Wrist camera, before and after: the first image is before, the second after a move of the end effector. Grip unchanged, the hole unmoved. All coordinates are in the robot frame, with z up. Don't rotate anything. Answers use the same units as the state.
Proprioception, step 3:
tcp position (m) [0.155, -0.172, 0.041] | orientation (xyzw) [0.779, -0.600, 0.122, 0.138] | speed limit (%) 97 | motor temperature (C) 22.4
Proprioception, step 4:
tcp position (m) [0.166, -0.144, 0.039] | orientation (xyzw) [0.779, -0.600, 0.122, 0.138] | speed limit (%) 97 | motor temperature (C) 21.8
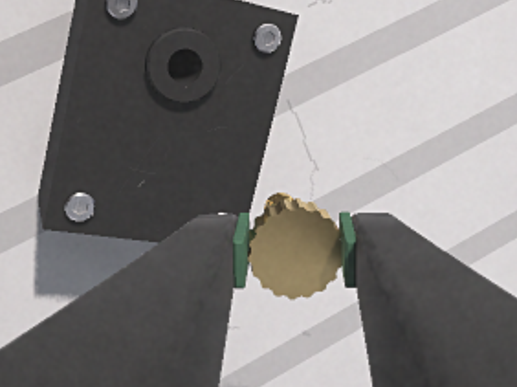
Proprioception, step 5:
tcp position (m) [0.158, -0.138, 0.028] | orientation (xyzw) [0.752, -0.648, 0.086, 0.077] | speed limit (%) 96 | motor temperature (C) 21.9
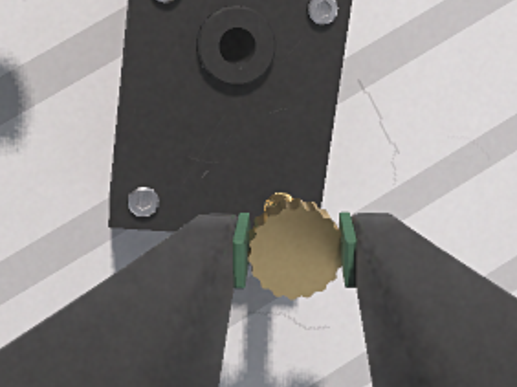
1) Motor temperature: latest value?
21.9 C

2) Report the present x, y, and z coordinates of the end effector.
[0.158, -0.138, 0.028]

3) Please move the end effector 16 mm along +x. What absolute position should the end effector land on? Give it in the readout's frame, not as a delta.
[0.174, -0.138, 0.028]
